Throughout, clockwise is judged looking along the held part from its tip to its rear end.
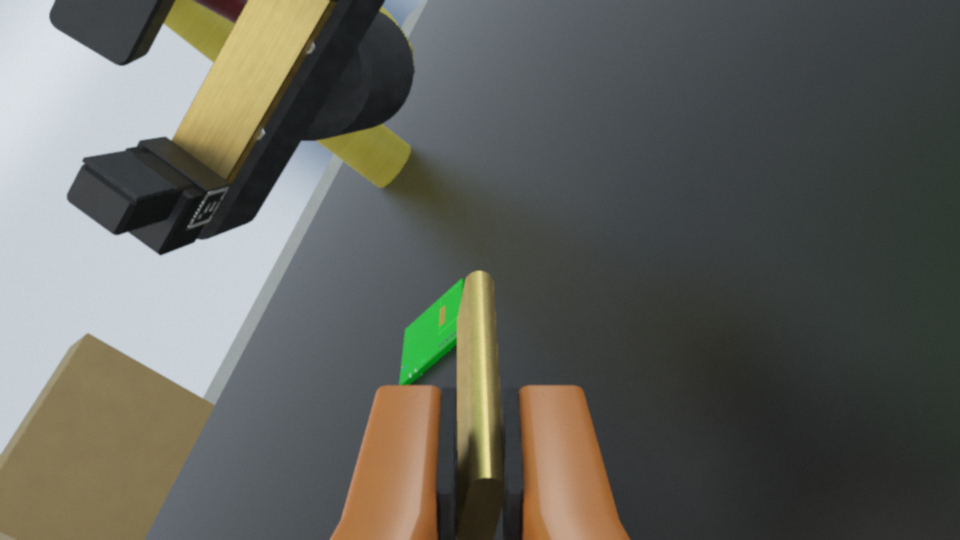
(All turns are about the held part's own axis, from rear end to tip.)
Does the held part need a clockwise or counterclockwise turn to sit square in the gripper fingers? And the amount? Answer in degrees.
10° clockwise
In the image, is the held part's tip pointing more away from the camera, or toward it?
Away
